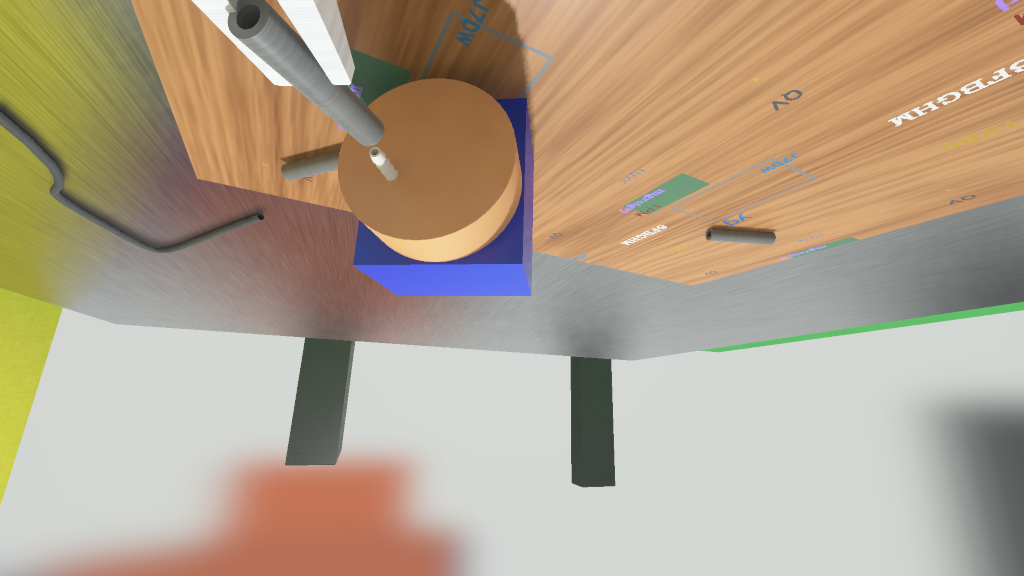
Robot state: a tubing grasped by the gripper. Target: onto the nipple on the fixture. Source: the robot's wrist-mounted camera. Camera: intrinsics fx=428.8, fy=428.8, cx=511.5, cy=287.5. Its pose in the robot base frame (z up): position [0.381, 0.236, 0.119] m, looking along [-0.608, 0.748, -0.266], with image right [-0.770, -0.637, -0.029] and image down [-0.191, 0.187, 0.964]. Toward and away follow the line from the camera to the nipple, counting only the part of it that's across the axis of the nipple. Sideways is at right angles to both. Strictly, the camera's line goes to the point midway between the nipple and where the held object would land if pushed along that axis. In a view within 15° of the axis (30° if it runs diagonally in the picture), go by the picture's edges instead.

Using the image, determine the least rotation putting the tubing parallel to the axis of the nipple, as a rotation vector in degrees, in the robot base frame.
[6, 6, -4]
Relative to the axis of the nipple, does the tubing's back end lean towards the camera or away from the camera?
Towards
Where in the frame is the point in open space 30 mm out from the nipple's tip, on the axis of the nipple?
(322, 80)
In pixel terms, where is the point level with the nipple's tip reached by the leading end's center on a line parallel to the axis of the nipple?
(384, 151)
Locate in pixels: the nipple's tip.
(374, 151)
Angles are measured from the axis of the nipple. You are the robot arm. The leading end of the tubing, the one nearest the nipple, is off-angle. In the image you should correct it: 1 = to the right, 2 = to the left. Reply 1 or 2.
2
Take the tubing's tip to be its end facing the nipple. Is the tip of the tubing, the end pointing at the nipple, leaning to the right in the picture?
Yes
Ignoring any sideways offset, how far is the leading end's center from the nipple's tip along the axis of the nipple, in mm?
10 mm
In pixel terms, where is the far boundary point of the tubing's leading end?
(362, 121)
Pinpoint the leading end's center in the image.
(370, 132)
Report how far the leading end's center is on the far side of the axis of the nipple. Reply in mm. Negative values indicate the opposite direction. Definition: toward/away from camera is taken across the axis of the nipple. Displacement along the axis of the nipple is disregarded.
-2
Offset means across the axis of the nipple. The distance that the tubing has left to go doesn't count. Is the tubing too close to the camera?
Yes.
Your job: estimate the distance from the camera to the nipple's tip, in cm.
14.4 cm
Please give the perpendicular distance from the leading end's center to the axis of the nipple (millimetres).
3
